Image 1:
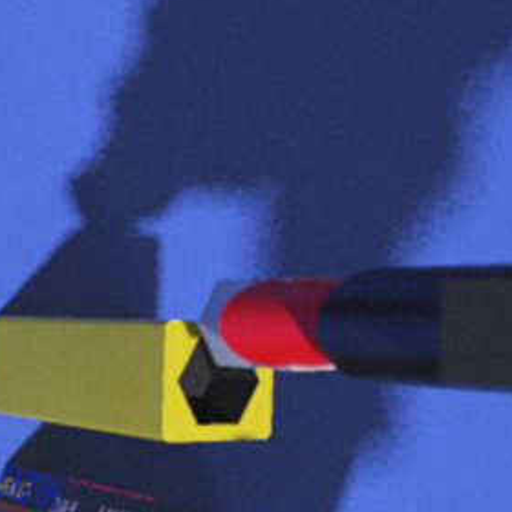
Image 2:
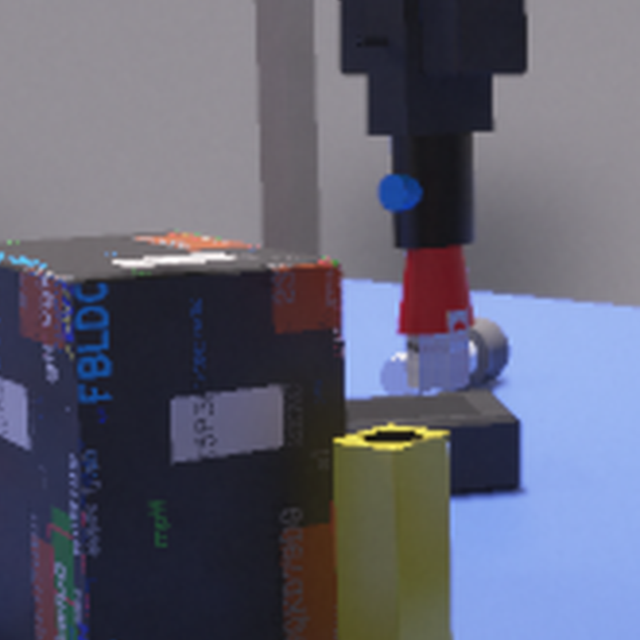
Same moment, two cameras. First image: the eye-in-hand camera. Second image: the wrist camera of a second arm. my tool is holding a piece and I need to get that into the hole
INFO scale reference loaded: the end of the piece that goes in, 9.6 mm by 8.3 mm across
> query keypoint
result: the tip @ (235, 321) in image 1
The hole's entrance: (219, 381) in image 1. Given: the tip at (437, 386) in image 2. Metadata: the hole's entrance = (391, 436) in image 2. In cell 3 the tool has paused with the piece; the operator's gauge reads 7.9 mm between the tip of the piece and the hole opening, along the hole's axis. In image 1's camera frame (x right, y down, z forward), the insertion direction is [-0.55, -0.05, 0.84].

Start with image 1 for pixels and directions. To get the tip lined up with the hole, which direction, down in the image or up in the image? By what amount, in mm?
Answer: 6.1 mm down
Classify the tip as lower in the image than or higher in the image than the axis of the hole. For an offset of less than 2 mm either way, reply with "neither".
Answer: Higher
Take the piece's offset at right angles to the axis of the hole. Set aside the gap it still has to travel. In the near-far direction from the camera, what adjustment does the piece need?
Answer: Move it farther from the camera.
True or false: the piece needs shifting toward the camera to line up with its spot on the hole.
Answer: False
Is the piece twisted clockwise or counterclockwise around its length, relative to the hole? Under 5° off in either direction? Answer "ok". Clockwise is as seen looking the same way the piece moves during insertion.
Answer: ok
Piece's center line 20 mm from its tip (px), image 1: (374, 325)
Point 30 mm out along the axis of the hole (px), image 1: (422, 399)
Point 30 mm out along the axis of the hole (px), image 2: (386, 244)
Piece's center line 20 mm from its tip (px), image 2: (435, 257)
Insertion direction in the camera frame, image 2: [0.00, 0.99, 0.11]
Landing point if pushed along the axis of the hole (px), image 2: (439, 436)
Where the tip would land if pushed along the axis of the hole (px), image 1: (190, 320)
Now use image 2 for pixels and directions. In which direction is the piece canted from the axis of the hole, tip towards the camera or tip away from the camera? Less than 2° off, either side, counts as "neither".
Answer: neither
